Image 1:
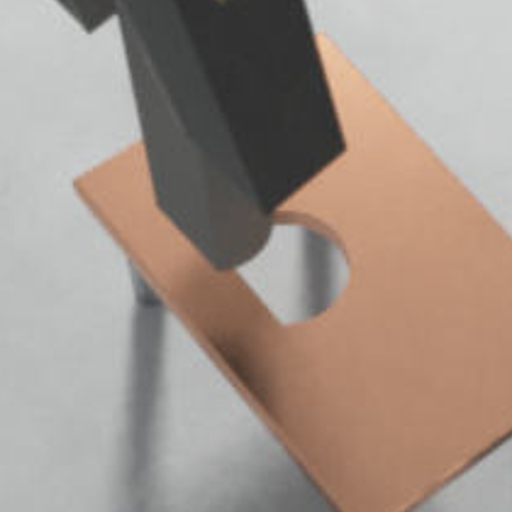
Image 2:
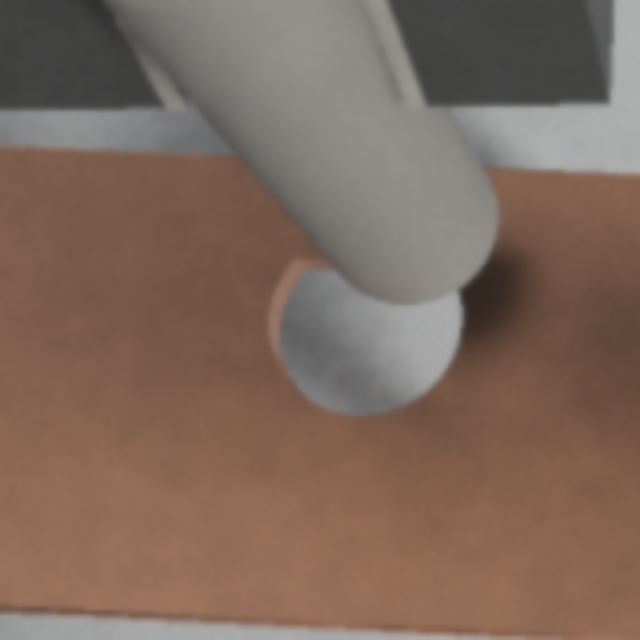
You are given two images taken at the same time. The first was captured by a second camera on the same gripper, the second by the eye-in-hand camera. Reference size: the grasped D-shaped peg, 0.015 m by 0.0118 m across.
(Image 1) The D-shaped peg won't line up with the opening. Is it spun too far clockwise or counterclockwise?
It's spun 3° too far counterclockwise.
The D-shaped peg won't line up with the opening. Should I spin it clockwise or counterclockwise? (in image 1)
Spin it 3° clockwise.
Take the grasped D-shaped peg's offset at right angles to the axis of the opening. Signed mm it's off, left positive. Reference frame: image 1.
8.4 mm
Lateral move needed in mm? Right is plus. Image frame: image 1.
8.4 mm
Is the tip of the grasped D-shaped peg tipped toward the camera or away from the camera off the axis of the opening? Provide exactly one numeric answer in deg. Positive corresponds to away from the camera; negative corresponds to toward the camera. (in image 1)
1
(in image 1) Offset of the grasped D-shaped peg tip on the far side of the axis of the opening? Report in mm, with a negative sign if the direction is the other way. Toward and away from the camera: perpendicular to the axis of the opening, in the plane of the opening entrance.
1.4
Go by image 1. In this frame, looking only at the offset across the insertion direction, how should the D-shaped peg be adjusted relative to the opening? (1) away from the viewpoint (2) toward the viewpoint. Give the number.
2
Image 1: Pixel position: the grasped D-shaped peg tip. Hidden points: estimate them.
[214, 223]
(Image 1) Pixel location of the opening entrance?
[284, 266]
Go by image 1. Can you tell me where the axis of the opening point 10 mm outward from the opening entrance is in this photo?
[282, 228]
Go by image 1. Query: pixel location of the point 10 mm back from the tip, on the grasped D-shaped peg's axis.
[208, 182]
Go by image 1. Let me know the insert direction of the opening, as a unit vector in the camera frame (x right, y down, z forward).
[-0.11, 0.47, 0.87]
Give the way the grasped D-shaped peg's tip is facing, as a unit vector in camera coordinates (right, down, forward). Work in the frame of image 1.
[-0.10, 0.46, 0.88]
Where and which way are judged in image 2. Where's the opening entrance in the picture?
[365, 320]
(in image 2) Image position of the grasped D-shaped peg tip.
[412, 222]
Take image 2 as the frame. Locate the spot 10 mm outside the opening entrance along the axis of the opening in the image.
[340, 293]
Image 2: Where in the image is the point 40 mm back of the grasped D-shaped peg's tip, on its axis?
[300, 61]
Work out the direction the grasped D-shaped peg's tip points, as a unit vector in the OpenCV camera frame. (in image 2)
[0.02, 0.22, 0.98]
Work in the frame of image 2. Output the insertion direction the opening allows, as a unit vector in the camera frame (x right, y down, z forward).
[0.02, 0.20, 0.98]
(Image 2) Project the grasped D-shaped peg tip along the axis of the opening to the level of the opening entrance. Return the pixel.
[434, 252]
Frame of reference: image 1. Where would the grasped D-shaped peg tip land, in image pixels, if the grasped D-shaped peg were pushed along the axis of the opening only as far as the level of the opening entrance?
[219, 262]
